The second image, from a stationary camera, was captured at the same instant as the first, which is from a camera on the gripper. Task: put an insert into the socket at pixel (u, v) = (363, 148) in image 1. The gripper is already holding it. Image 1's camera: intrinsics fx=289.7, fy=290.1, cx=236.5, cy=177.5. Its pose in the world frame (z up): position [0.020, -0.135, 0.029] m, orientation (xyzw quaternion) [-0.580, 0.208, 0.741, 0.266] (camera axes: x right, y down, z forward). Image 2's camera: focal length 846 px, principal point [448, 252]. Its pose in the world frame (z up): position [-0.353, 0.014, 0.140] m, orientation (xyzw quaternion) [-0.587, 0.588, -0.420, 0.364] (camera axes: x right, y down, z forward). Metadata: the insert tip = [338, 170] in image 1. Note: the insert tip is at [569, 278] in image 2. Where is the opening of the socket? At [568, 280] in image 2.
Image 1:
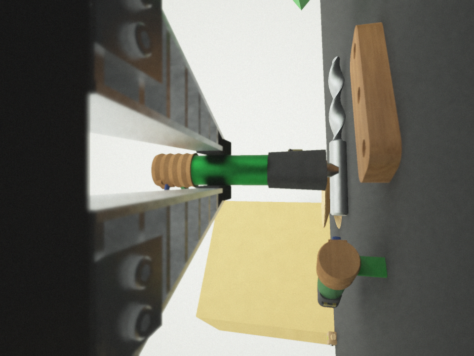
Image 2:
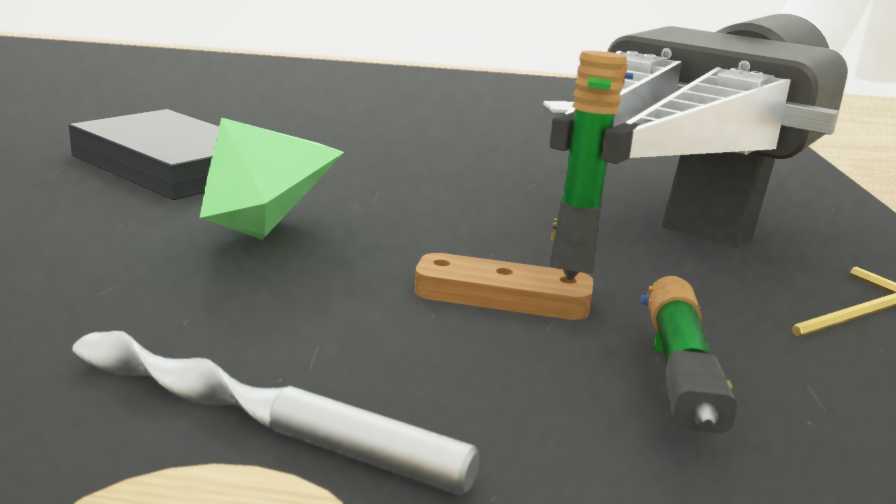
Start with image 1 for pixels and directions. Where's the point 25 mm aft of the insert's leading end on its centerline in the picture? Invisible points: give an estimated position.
[277, 170]
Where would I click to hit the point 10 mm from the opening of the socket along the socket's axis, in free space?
[334, 149]
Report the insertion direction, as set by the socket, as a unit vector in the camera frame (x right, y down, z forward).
[0.97, 0.00, -0.24]
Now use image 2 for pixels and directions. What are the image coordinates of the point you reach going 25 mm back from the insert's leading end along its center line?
[579, 213]
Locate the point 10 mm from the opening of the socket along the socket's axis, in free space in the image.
[571, 256]
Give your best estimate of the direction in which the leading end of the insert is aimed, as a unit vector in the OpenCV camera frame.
[-0.09, 0.93, 0.34]
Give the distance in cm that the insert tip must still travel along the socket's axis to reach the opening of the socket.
0.74 cm
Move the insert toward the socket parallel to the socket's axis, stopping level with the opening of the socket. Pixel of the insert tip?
[567, 296]
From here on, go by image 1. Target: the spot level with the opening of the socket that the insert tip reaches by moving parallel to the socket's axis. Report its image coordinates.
[357, 169]
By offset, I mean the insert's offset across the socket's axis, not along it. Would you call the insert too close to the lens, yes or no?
No
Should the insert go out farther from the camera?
No
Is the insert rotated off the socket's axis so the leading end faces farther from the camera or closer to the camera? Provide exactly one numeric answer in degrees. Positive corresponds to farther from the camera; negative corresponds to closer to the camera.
2.7
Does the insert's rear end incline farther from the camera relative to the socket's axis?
No
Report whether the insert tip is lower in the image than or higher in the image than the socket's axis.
Lower
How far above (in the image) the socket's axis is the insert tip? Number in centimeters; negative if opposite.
-0.82
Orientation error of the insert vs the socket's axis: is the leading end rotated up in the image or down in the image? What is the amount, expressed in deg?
0.4° down
